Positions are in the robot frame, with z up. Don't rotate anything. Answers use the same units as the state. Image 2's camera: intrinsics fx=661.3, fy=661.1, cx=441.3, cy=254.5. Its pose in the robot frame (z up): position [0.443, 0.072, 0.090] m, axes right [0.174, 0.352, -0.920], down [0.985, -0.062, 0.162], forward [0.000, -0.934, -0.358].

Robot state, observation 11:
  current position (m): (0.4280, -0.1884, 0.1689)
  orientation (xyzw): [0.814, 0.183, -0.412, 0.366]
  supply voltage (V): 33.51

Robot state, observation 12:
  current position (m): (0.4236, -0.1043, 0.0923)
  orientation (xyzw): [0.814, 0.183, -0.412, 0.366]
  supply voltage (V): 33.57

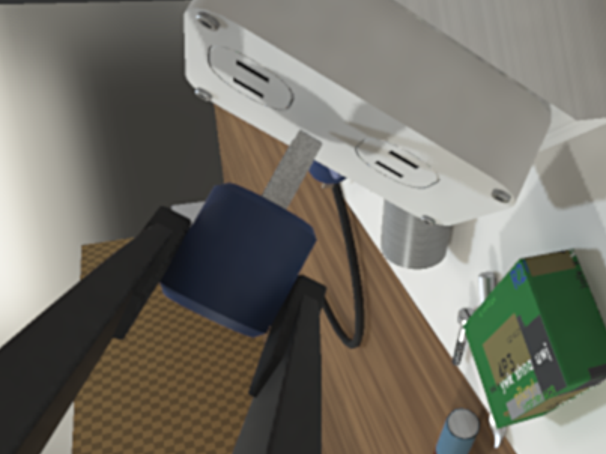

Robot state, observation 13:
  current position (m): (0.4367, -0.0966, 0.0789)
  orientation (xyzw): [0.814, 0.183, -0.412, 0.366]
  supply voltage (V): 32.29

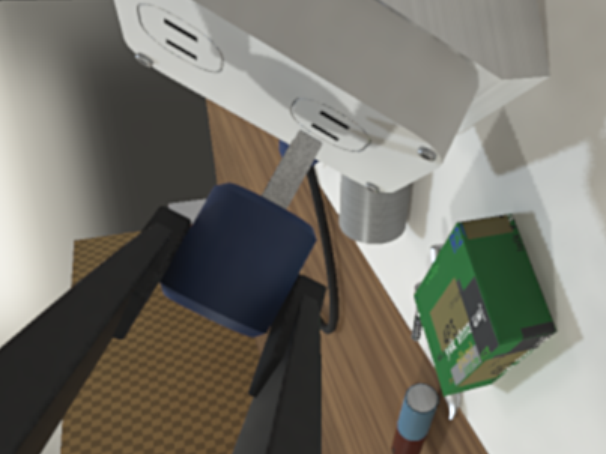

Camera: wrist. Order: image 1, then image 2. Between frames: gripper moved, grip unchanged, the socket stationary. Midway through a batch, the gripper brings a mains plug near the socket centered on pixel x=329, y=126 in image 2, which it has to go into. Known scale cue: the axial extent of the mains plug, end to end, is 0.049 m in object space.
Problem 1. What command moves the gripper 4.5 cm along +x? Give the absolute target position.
(0.4817, -0.0966, 0.0789)
